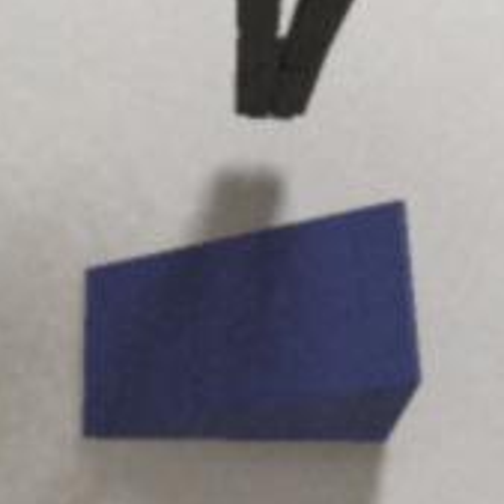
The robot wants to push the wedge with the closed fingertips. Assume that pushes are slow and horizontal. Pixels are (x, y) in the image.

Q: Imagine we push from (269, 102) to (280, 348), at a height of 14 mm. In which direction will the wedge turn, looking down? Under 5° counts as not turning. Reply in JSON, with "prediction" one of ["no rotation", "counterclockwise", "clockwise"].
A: {"prediction": "no rotation"}
